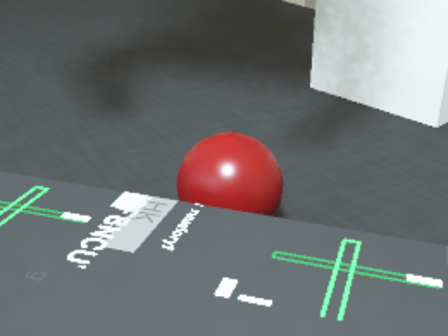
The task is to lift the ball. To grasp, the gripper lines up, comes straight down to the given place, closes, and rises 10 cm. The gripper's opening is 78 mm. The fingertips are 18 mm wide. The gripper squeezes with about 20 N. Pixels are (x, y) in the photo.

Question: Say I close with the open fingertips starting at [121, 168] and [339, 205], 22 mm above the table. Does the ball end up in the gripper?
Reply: Yes
